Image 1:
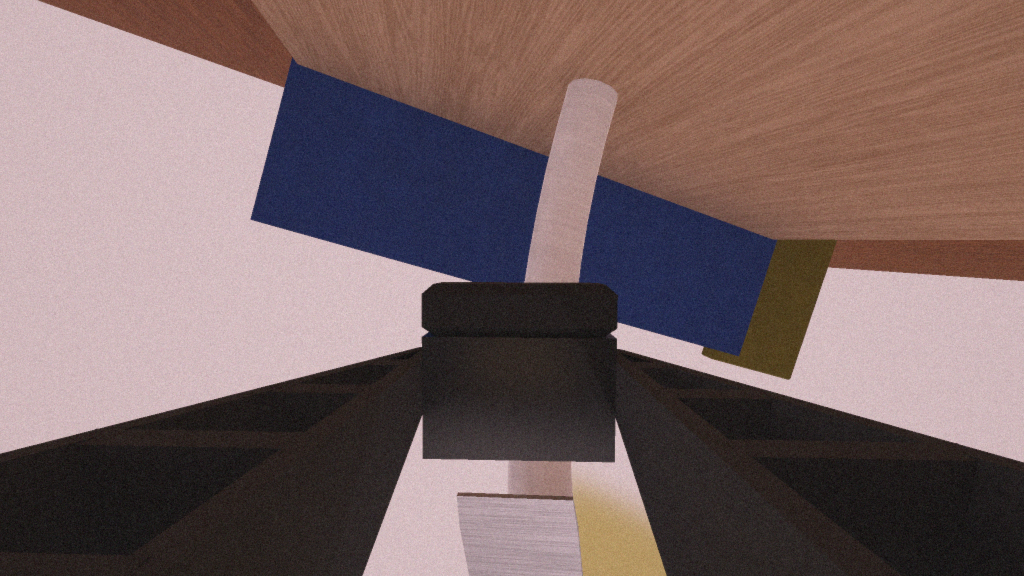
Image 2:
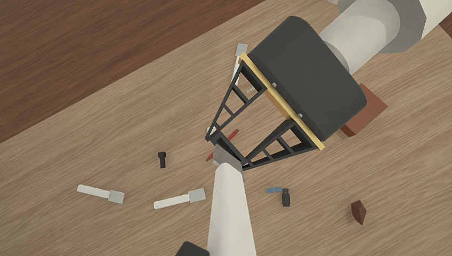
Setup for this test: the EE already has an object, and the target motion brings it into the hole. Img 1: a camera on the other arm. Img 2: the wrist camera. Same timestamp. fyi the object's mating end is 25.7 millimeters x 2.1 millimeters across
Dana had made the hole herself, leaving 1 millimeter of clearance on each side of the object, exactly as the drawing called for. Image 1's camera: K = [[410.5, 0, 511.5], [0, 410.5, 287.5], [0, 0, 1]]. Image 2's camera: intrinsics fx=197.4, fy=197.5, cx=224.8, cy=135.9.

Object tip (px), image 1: (513, 496)
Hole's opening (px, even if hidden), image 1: (518, 445)
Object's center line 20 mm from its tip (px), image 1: (524, 569)
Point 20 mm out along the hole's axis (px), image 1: (517, 540)
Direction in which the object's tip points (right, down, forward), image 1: [-0.12, -0.96, -0.27]
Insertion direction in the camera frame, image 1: [0.00, -1.00, -0.05]
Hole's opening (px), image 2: (229, 151)
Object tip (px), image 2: (228, 153)
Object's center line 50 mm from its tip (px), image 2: (229, 182)
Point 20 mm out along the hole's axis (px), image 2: (231, 153)
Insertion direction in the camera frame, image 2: [-0.09, -0.03, 1.00]
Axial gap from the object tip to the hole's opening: 11.7 mm
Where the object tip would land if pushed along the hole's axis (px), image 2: (226, 151)
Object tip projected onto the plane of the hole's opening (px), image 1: (513, 441)
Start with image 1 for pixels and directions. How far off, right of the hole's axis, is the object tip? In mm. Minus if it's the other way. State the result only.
-1.0
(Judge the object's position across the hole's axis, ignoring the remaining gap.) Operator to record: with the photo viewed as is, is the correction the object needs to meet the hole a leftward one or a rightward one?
Rightward
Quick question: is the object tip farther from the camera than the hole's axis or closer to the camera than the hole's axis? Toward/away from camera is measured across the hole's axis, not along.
Farther
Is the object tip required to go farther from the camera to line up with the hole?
No
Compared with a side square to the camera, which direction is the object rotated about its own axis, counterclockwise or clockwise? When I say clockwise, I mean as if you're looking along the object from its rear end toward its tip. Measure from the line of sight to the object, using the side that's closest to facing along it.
Counterclockwise
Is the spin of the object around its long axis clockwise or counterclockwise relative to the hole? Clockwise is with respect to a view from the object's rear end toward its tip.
Counterclockwise
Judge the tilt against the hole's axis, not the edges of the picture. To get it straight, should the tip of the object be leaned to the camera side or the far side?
Lean it 13° to the far side.
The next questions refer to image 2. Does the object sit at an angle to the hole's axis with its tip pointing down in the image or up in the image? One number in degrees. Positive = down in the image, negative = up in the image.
-14
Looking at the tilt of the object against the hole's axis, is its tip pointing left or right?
Right
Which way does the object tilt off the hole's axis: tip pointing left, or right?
Right
